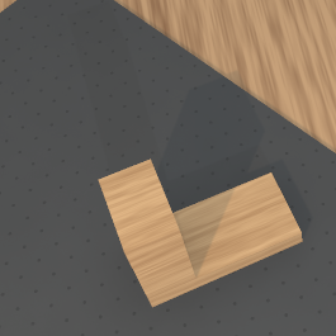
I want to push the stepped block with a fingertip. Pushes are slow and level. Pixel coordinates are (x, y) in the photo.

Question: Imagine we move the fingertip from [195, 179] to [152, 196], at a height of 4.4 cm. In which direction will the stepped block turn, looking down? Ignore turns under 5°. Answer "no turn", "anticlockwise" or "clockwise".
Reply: anticlockwise
